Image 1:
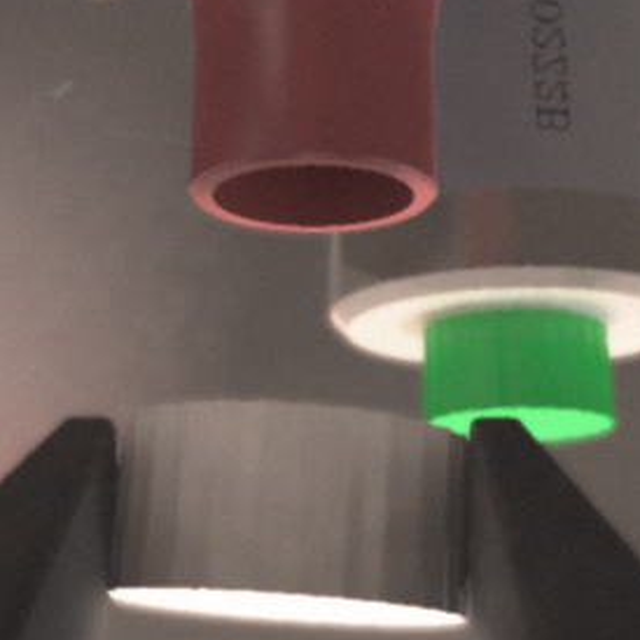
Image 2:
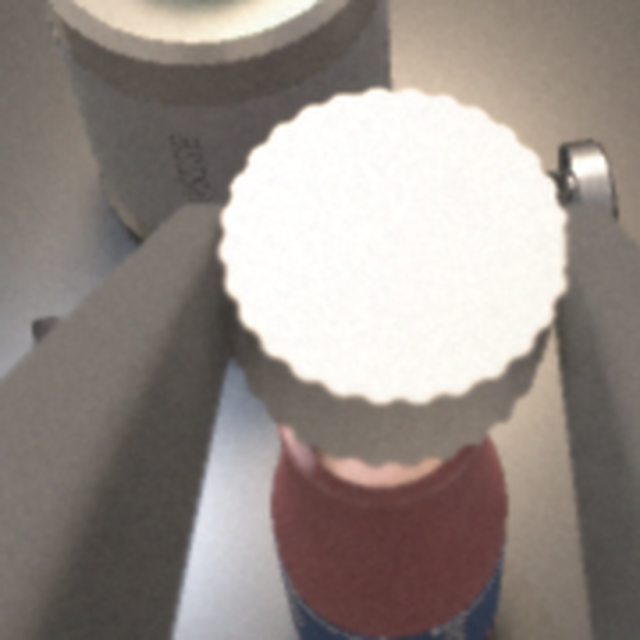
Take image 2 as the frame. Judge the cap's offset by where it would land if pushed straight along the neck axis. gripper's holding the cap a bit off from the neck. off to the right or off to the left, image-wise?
to the right
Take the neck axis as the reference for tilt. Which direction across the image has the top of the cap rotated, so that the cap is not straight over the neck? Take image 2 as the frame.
Right
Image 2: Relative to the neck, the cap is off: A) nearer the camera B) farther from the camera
A
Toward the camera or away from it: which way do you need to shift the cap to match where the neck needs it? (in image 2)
Away
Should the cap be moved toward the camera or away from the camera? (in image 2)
away from the camera
